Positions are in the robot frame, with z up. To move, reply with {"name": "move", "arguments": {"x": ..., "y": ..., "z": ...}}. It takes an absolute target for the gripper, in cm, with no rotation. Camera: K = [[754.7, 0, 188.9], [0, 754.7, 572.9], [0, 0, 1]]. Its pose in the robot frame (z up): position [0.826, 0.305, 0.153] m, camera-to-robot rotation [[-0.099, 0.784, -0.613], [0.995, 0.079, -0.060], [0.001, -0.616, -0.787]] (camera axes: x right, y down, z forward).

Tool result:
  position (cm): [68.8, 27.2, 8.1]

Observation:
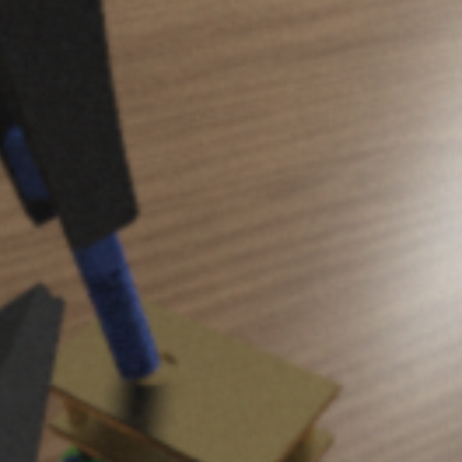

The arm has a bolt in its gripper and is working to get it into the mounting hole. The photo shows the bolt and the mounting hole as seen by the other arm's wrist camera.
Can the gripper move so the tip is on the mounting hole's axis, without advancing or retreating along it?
{"name": "move", "arguments": {"x": 68.6, "y": 27.5, "z": 8.1}}

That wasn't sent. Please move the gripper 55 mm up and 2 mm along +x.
{"name": "move", "arguments": {"x": 69.0, "y": 27.2, "z": 13.6}}
